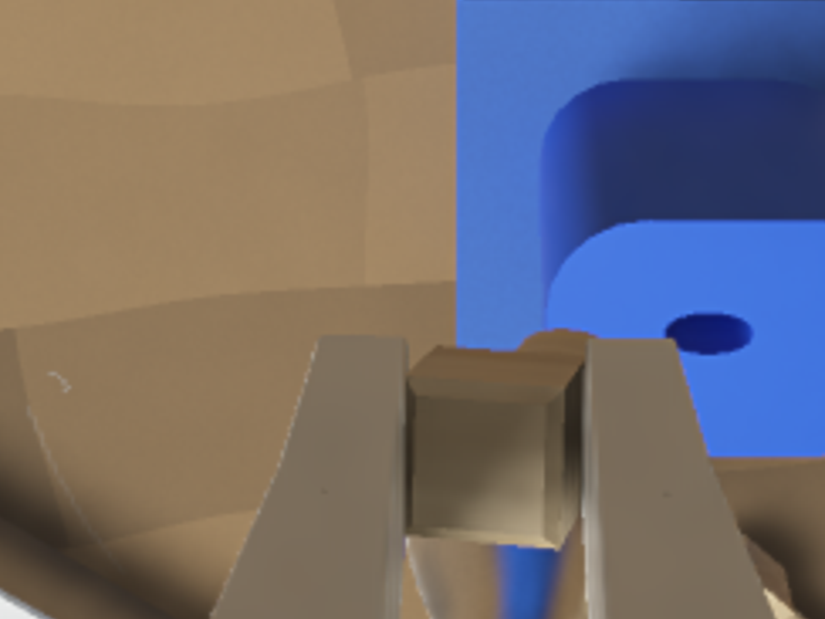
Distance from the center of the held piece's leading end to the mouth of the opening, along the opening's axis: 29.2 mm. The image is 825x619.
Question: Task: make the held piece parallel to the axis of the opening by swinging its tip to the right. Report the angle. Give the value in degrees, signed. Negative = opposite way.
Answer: -8

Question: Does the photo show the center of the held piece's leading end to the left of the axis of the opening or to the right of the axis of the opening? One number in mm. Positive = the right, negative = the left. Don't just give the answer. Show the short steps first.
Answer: Tip at (567, 349), opening at (708, 333)
Gap along the axis ≈ 29.2 mm
Pushed straight in, it lands at (558, 206)
Its miss has a component of 131.9 px to the left
Scale that way ≈ 10.75 px/mm
Offset = 131.9 / 10.75 = 12.3 mm
Answer: -12.3

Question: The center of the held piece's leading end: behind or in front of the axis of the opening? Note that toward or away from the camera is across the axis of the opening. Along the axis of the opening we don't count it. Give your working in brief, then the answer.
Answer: Tip at (567, 349), opening at (708, 333)
Gap along the axis ≈ 29.2 mm
Pushed straight in, it lands at (558, 206)
Its miss has a component of 145.6 px toward the viewer
Scale that way ≈ 9.81 px/mm
Offset = 145.6 / 9.81 = 14.8 mm
Answer: in front

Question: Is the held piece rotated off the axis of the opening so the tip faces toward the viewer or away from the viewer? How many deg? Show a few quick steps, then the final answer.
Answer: Tip at (567, 349)
30 mm back along its center line: (498, 440)
If it were straight, that would be at (579, 553)
The difference has a component of 110.4 px toward the viewer
At about 13.28 px/mm, that's 110.4 / 13.28 = 8.3 mm
Its tail end leans asin(8.3 / 30) = 16° that way, so its tip points away from the viewer
Answer: away, 16 degrees

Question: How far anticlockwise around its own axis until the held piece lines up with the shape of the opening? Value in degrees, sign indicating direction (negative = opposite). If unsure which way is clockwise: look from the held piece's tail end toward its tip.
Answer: 0
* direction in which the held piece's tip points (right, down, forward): [0.19, -0.06, 0.98]
